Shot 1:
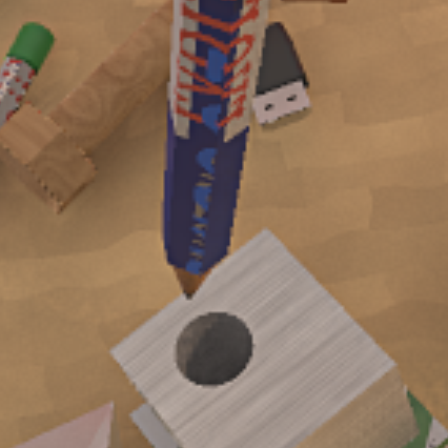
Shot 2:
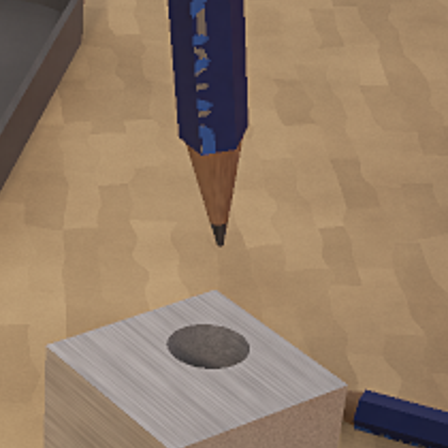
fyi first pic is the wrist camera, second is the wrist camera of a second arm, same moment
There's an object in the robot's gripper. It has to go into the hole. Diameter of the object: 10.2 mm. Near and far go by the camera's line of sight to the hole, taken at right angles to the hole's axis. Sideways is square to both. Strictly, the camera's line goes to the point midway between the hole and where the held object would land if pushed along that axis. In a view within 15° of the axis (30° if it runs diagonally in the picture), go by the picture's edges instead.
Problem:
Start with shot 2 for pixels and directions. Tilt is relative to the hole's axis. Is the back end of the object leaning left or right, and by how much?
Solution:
Left, 6.5°
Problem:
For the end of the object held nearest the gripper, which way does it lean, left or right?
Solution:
left
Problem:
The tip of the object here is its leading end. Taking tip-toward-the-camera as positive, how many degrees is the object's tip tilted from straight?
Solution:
-17.6 degrees
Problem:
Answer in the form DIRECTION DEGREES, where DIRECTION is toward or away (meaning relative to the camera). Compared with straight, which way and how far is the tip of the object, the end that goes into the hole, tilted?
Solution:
away 17.6
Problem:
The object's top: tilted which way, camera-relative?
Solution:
Toward the camera.
